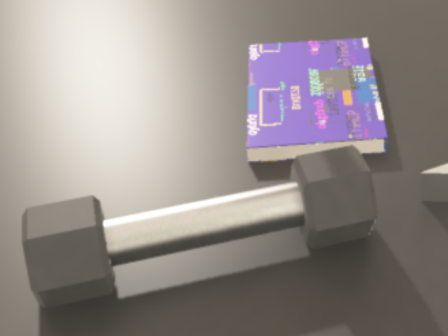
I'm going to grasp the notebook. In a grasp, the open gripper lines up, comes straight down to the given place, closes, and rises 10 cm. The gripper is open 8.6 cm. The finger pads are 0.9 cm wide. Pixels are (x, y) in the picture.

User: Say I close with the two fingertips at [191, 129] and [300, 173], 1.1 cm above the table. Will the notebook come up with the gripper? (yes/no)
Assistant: no
